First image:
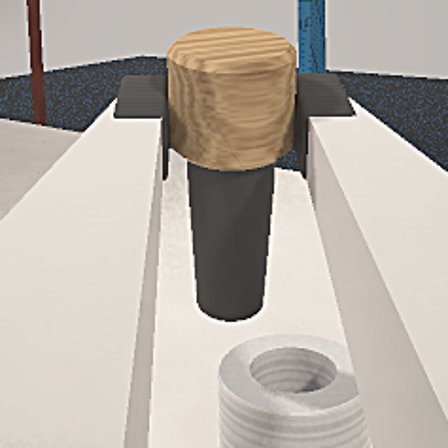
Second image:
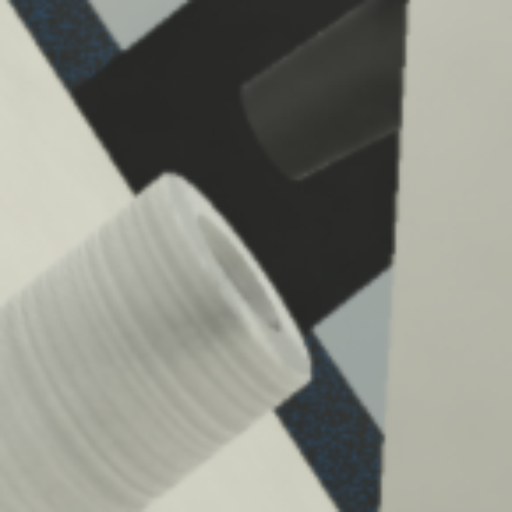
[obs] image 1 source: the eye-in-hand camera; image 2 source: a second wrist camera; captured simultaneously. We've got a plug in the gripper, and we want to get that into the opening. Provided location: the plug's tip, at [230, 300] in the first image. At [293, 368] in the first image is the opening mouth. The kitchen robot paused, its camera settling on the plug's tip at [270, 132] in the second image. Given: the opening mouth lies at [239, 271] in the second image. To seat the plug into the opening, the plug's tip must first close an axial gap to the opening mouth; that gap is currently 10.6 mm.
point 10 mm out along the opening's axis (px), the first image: [291, 304]
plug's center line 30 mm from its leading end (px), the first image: [231, 113]
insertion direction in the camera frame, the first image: [0.03, 0.99, 0.12]
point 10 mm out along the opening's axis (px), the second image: [322, 205]
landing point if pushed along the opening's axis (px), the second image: [181, 202]
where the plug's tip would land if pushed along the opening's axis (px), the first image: [232, 367]
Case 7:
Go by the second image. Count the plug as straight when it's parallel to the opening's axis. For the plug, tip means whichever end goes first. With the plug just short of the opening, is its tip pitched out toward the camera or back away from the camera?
Back away from the camera
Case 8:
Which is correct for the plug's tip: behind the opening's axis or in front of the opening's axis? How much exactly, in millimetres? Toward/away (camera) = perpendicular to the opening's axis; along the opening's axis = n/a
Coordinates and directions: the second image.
in front, 3.9 mm
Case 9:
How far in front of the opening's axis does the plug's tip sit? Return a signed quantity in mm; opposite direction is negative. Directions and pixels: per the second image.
3.9
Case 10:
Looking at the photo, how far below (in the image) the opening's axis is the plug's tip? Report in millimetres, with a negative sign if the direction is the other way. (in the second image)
-8.1
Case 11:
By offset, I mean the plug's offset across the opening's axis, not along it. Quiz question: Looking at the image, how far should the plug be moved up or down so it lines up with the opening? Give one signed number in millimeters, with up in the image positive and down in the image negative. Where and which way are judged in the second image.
-8.1 mm
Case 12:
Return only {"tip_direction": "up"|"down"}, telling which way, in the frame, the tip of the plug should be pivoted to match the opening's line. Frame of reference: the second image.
{"tip_direction": "down"}
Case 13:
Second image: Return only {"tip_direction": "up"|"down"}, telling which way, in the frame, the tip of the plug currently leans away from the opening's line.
{"tip_direction": "up"}
